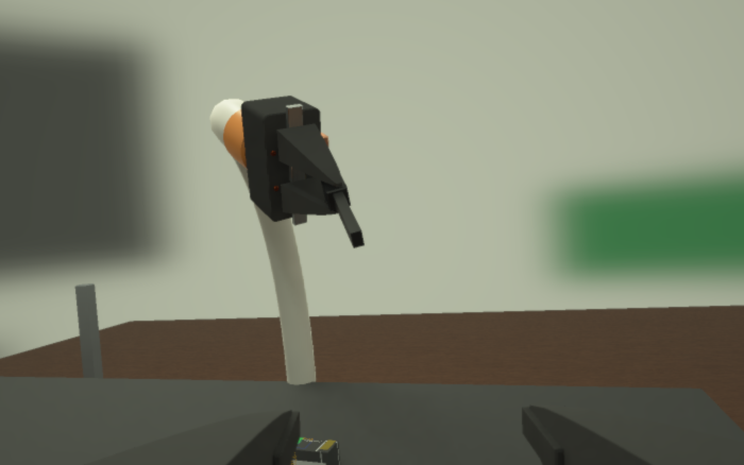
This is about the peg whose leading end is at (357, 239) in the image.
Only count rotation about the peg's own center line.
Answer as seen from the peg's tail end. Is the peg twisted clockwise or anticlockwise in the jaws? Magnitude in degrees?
clockwise, 11.0°
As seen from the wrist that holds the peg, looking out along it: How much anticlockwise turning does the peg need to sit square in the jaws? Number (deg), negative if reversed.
11.0
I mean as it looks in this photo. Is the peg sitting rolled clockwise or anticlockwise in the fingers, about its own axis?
anticlockwise
